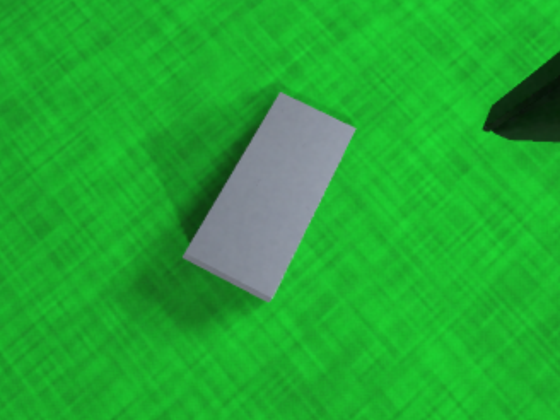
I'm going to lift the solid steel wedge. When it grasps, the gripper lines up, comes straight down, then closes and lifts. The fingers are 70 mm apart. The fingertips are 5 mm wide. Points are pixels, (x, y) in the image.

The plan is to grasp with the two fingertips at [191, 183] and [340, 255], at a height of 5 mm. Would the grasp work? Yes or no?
Yes
